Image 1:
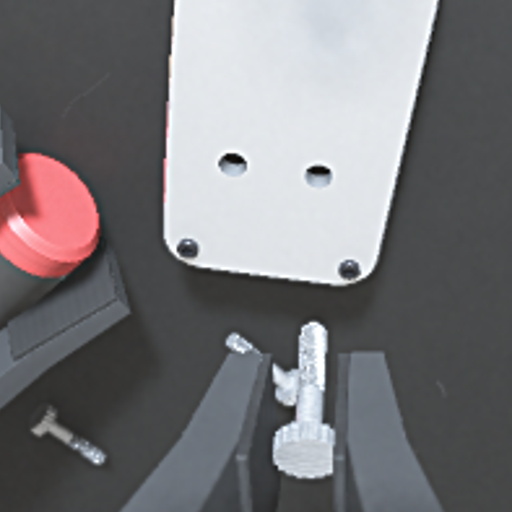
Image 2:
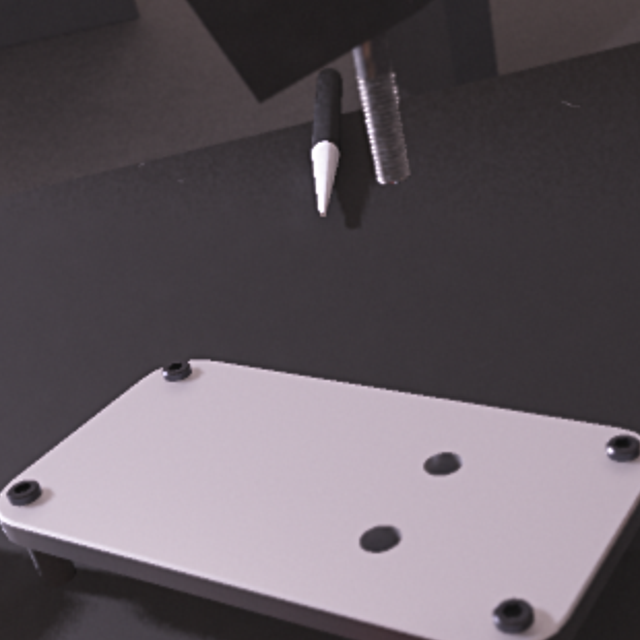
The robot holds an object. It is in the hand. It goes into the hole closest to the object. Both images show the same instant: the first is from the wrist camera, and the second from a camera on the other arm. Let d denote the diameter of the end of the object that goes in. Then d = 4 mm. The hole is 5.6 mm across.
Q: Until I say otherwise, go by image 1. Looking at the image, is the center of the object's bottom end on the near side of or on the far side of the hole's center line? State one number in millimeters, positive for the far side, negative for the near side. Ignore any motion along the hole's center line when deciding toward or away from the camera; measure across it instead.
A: -0.1
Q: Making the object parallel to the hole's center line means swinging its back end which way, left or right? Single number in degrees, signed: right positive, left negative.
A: 0
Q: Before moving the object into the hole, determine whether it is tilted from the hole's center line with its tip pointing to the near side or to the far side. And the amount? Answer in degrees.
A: 0°
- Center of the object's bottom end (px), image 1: (313, 331)
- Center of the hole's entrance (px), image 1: (318, 176)
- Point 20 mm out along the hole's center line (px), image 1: (314, 244)
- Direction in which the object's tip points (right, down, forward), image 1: [-0.03, -0.57, 0.82]
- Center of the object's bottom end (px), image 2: (394, 178)
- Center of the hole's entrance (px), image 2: (443, 464)
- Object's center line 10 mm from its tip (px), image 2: (379, 95)
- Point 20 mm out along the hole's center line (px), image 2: (420, 336)
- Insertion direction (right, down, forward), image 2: [0.13, 0.84, 0.53]
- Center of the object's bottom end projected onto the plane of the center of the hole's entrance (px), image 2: (444, 460)
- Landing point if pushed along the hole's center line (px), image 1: (322, 176)
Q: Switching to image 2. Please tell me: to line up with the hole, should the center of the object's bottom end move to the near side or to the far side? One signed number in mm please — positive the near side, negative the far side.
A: 0.7
